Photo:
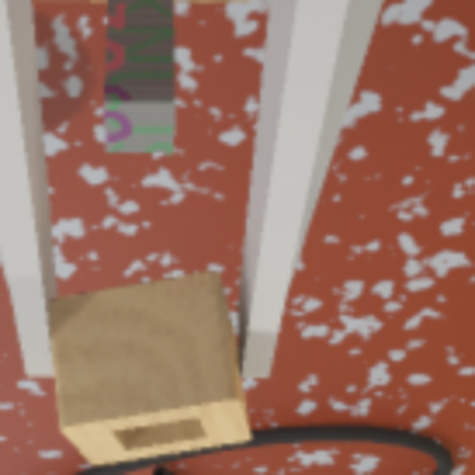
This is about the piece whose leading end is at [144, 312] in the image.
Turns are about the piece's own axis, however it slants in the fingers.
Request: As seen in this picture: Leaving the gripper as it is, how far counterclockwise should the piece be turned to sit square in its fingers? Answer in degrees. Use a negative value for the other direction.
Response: -9
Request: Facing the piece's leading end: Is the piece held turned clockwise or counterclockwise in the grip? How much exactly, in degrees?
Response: 9° clockwise
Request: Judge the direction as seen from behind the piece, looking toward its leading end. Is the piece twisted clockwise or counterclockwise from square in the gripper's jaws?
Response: counterclockwise
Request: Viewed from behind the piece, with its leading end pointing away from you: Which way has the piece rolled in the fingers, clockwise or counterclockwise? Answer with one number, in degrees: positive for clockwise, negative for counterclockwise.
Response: -9
